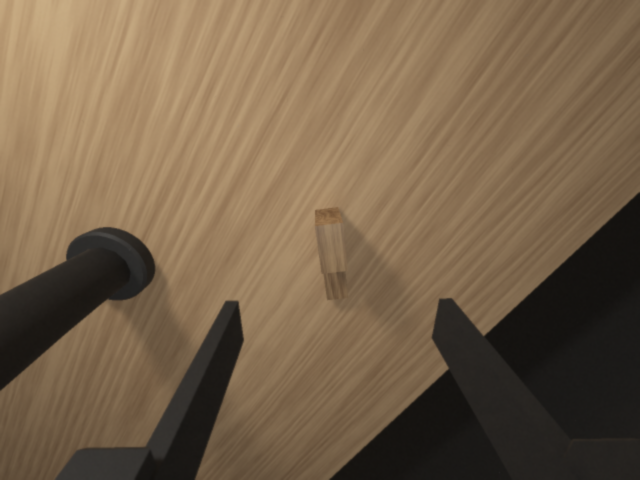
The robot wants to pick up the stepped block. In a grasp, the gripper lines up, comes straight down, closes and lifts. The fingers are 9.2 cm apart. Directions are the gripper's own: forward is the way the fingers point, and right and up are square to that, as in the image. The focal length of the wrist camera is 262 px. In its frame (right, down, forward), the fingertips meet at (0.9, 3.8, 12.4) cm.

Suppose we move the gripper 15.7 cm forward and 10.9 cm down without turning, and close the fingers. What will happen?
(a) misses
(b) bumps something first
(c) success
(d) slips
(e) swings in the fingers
a

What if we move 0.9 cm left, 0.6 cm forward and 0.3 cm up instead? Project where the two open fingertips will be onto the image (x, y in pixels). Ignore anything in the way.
(225, 308) and (412, 306)

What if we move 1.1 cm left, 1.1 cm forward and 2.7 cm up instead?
(217, 259) and (411, 257)

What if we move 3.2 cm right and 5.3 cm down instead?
(311, 399) and (478, 396)

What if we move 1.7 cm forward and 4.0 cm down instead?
(256, 357) and (412, 355)
